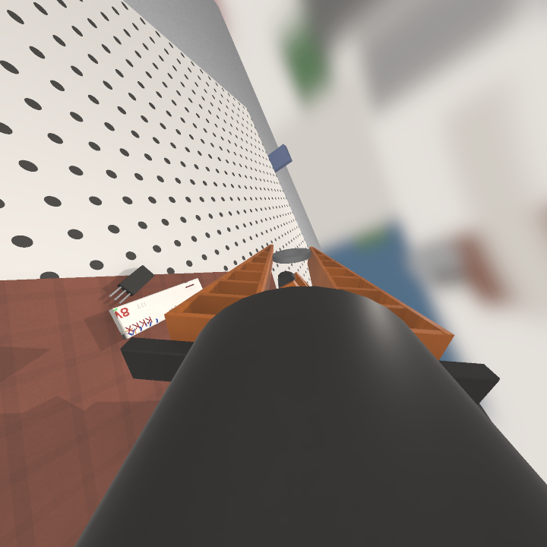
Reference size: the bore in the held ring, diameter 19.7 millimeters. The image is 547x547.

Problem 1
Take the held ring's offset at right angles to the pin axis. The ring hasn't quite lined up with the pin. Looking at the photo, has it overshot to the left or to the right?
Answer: It has overshot to the right.

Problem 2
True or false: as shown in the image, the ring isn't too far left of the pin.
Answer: True

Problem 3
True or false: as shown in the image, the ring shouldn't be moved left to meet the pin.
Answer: False

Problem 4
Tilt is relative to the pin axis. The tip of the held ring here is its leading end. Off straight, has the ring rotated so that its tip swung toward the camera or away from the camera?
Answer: Toward the camera

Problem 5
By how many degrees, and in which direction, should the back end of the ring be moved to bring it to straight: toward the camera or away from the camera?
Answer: 3°, toward the camera

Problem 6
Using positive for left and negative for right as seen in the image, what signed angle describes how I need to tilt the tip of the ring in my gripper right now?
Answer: 6°
